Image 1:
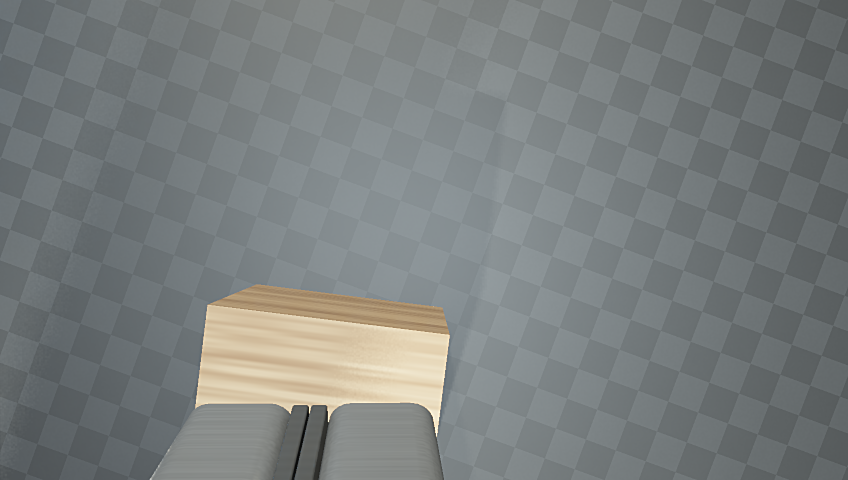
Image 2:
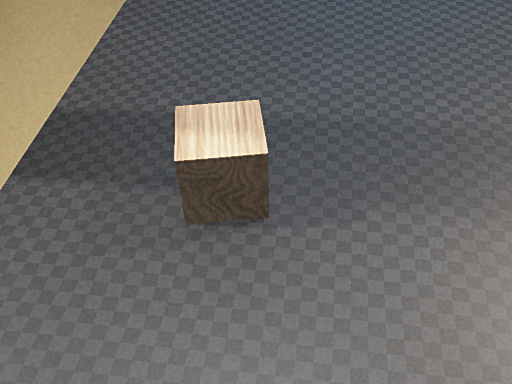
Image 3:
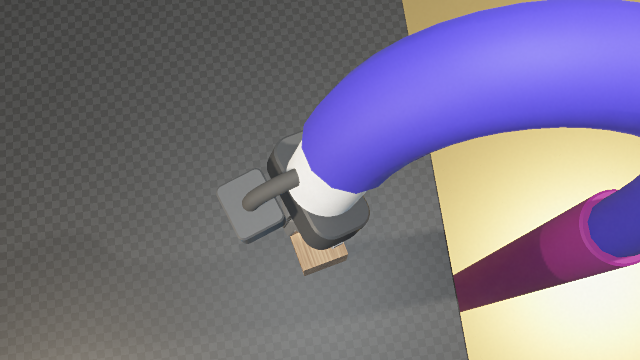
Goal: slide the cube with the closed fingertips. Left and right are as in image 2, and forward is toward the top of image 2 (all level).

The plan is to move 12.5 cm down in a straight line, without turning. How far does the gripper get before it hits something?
About 9.0 cm
